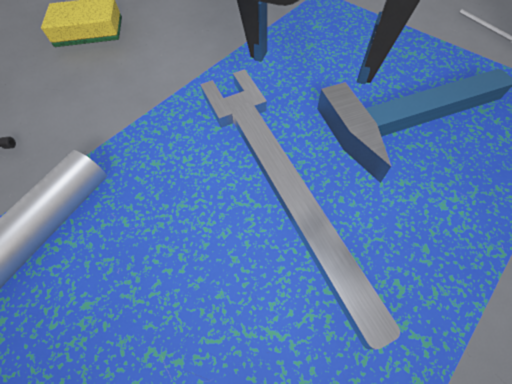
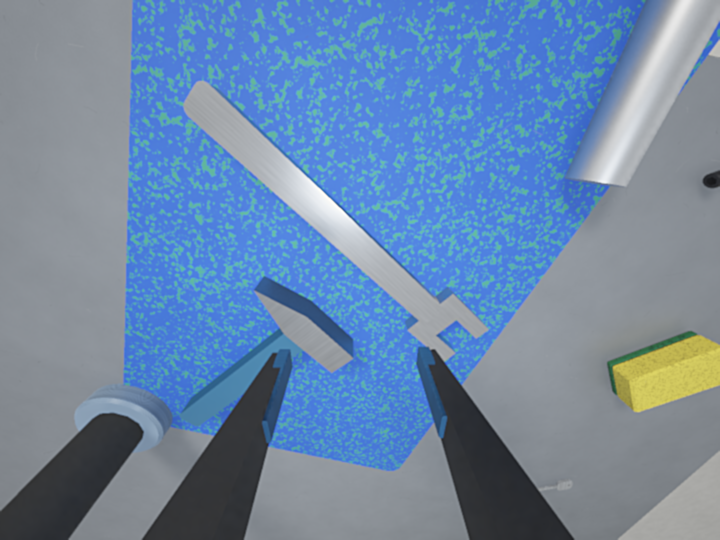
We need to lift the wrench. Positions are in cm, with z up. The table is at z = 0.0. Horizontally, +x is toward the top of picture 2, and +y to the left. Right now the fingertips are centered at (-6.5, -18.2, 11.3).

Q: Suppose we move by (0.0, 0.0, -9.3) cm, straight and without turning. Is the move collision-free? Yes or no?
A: Yes
